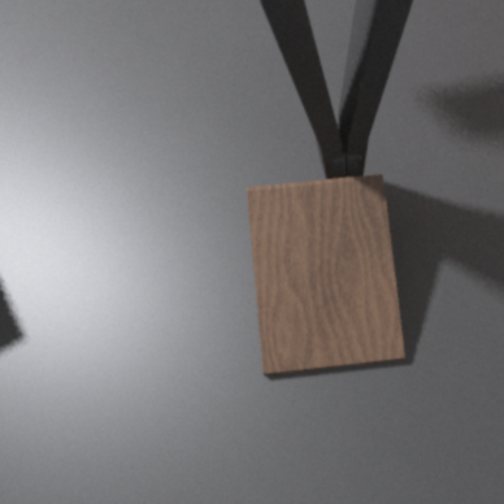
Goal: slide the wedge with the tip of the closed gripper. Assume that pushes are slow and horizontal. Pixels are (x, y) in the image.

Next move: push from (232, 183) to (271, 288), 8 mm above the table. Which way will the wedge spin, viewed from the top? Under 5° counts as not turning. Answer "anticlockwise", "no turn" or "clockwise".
anticlockwise
